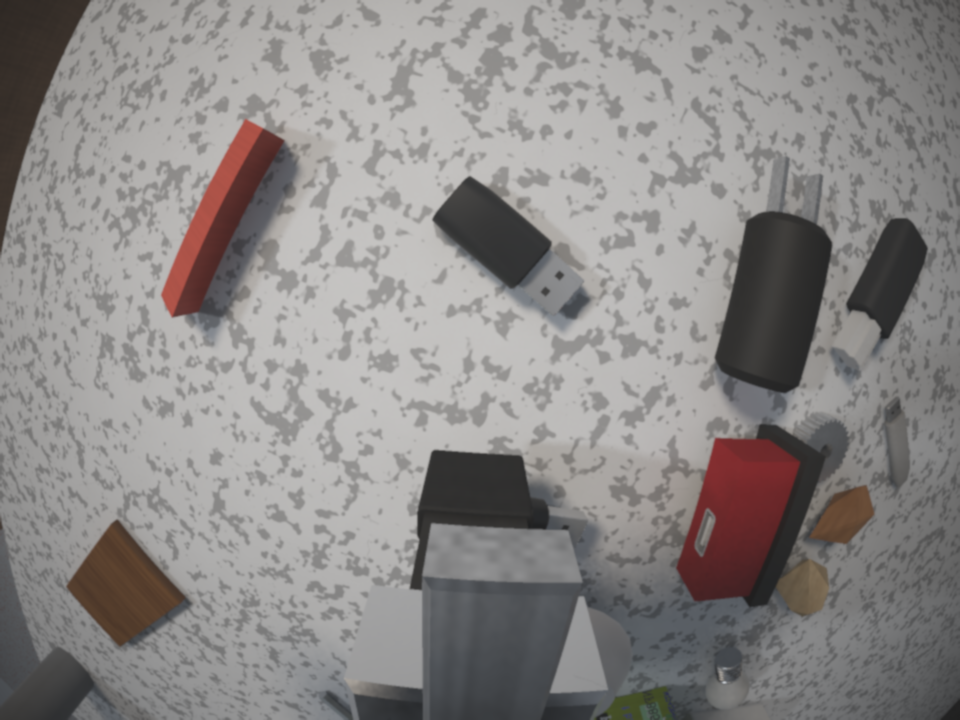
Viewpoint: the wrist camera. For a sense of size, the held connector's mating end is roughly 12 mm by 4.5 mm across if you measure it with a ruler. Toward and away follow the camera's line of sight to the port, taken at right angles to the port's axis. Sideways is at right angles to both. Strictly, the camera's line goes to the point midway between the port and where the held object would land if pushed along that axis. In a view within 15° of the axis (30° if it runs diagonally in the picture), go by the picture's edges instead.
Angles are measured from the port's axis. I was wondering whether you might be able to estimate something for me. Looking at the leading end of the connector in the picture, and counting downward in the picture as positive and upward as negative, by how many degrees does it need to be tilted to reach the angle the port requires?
-4°
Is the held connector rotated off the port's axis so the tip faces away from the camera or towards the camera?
Away
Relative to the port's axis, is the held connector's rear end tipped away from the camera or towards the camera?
Towards
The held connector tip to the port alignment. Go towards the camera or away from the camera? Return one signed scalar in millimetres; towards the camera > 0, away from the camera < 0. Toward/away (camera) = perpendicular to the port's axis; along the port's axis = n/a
-0.1
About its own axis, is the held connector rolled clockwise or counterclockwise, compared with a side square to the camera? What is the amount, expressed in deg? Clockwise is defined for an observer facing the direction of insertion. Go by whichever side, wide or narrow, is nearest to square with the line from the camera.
Clockwise, 34 degrees
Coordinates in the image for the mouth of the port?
(704, 532)
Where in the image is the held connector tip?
(577, 533)
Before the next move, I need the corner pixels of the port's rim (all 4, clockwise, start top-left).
(707, 510), (714, 518), (701, 554), (695, 545)
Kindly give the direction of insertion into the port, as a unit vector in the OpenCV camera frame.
[1.00, 0.09, -0.01]
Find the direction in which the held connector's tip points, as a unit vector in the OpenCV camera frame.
[0.95, 0.25, 0.20]
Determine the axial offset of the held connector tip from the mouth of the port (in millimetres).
38.8 mm
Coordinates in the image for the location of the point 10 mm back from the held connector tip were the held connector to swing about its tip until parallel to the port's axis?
(541, 531)
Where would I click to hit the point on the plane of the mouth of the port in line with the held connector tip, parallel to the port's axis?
(704, 533)
